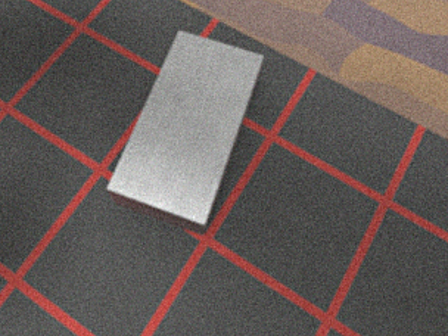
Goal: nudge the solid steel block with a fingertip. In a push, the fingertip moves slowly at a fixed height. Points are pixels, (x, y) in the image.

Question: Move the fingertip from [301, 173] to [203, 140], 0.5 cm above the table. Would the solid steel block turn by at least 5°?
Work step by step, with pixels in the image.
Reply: In the image, it goes mostly left.
The center of mass is at [190, 128]. Projected to the push's height, it's at [190, 134].
The push's line passes through the center of mass.
Pushing left, through the center of mass, slides it with almost no turn.
Answer: No.
